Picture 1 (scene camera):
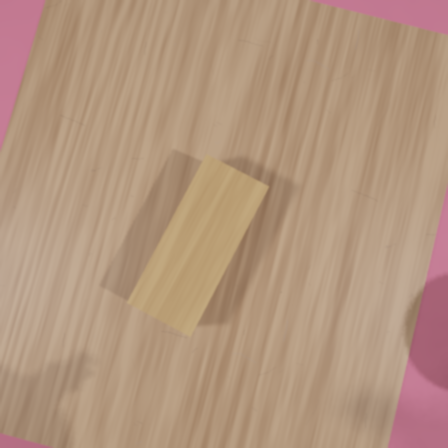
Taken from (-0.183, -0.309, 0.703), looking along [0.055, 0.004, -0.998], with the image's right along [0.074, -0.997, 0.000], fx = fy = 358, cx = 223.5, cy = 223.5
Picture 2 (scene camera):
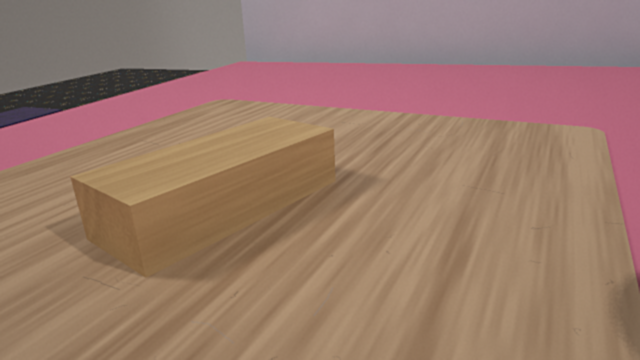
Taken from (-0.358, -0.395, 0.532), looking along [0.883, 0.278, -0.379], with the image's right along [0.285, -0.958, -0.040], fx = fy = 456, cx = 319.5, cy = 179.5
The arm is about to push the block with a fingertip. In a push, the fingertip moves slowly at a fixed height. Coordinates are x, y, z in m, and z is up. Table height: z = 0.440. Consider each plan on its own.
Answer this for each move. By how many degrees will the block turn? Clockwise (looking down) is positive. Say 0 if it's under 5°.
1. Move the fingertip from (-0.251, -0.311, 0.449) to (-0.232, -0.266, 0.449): 24
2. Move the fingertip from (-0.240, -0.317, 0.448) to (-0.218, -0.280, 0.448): 22
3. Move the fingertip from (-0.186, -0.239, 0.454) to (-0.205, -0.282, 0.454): -35
